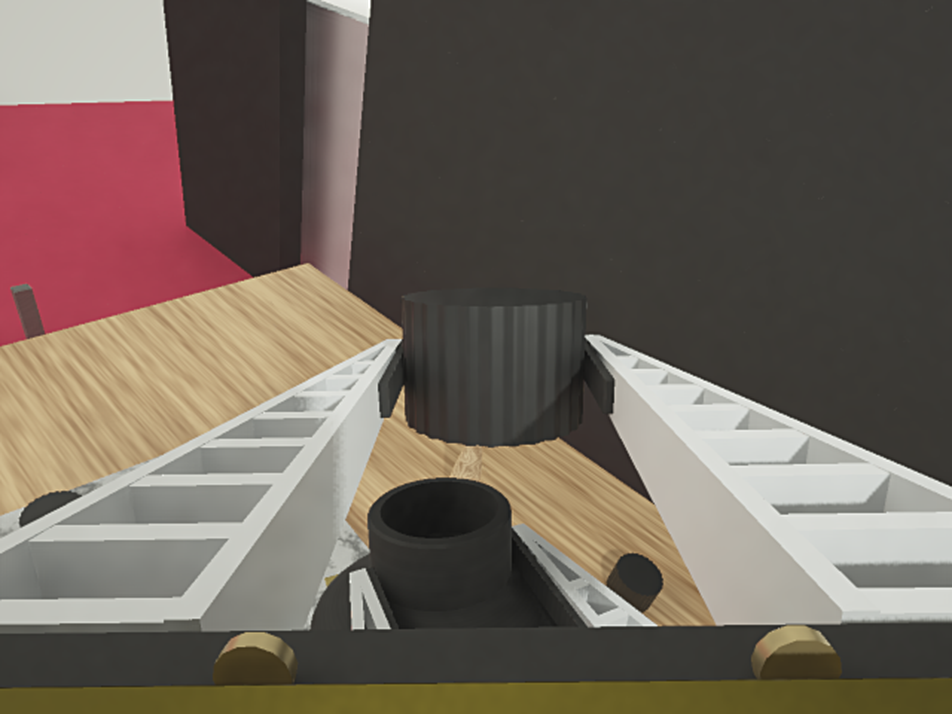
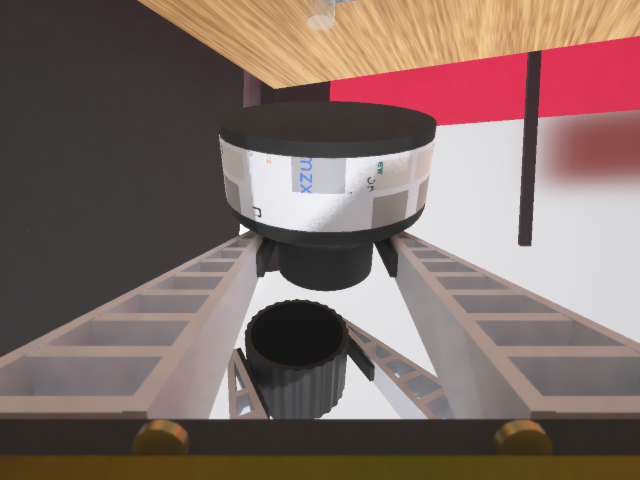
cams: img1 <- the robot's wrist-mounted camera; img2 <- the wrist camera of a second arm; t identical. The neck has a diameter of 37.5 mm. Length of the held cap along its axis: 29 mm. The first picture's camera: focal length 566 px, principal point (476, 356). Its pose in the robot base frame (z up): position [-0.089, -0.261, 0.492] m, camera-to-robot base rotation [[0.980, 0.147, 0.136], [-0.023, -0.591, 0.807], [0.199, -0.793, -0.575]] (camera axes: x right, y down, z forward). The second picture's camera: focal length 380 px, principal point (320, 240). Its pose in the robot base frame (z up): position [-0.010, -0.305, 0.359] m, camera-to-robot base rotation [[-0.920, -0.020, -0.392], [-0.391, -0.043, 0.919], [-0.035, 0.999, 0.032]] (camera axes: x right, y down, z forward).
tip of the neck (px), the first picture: (439, 507)
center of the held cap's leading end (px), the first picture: (493, 415)
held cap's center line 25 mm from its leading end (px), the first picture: (493, 313)
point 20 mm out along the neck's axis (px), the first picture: (436, 434)
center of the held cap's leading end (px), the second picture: (297, 330)
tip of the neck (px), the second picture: (324, 265)
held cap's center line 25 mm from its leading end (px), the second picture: (297, 373)
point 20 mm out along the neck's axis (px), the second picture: (324, 304)
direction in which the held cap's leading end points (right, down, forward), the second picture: [0.03, -0.88, -0.48]
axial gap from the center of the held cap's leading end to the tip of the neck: 26.1 mm
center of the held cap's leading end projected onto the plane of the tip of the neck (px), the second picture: (295, 278)
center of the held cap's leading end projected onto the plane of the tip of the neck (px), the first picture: (495, 512)
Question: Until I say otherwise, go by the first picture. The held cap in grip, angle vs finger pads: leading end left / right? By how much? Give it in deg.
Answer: left, 1 degree
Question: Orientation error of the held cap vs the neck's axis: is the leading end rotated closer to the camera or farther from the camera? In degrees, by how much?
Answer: closer, 1 degree
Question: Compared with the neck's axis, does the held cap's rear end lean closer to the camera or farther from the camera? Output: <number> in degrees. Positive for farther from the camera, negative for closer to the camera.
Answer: +1
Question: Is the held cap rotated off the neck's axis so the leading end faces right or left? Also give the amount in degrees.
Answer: left, 1 degree
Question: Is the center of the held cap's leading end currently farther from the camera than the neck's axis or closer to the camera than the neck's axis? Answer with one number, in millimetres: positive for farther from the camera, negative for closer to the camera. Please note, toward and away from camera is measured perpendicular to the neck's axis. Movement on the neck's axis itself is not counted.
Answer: -4.1
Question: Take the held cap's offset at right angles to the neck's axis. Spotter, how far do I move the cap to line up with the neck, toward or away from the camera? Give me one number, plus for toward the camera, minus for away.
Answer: -4.1 mm
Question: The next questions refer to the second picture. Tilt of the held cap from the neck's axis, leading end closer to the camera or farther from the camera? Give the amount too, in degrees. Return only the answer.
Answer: 0 degrees
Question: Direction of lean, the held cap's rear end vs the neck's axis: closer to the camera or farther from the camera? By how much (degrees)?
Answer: 0 degrees
